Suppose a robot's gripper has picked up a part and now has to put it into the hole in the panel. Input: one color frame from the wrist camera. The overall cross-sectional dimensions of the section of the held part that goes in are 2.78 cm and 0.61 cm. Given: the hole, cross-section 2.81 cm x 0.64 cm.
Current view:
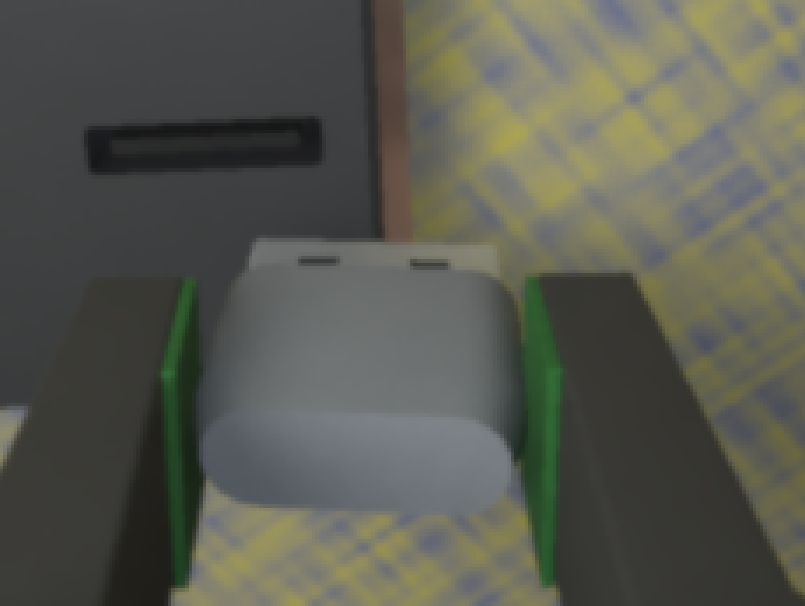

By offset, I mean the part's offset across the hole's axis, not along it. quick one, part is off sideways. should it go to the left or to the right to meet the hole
to the left

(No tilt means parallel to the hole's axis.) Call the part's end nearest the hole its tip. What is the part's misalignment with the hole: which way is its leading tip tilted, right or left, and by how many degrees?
Right, 4 degrees

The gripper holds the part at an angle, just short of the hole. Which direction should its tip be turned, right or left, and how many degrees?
Left, 4 degrees

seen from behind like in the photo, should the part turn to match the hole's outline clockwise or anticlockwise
anticlockwise

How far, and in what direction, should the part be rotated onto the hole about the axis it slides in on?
2 degrees counterclockwise

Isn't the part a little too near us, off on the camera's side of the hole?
No

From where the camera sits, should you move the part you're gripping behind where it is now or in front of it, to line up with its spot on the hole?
In front
